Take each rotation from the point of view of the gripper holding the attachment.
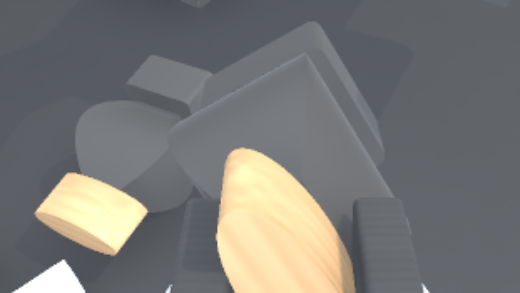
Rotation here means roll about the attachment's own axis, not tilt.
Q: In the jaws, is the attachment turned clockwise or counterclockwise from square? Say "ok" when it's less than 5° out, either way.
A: Counterclockwise
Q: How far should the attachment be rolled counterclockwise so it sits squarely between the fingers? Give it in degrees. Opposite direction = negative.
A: -30
